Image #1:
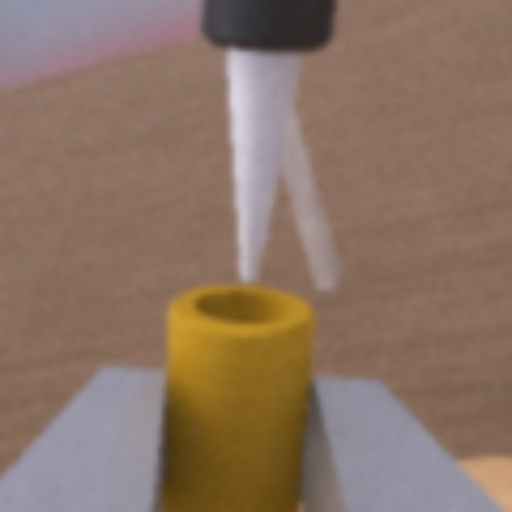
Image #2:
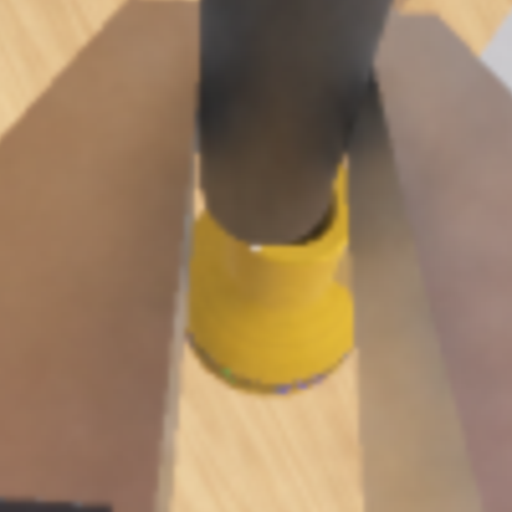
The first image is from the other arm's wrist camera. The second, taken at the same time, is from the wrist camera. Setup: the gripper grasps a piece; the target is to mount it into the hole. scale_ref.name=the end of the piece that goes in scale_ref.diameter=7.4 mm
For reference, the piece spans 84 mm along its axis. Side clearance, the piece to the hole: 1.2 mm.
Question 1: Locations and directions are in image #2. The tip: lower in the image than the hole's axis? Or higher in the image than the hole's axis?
lower

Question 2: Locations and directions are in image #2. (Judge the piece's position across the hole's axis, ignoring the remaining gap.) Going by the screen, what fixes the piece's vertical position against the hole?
Bring it higher

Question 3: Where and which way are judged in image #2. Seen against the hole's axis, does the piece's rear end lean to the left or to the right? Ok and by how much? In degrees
left, 0.3 degrees
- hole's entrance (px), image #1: (243,307)
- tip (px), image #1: (249,279)
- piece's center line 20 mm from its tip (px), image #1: (263,81)
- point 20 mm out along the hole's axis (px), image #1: (256,99)
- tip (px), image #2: (256,242)
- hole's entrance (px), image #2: (295,202)
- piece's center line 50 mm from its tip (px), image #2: (280,89)
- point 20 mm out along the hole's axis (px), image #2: (308,149)
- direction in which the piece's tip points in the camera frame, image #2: [0.00, 0.43, 0.90]
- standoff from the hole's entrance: 1 mm
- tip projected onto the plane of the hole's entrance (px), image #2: (256,244)
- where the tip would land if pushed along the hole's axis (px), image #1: (249,286)

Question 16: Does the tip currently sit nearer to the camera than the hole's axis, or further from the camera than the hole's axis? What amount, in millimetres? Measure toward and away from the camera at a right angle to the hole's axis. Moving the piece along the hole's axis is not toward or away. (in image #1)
further, 6 mm

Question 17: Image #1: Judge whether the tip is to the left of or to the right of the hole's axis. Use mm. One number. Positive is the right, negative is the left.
0
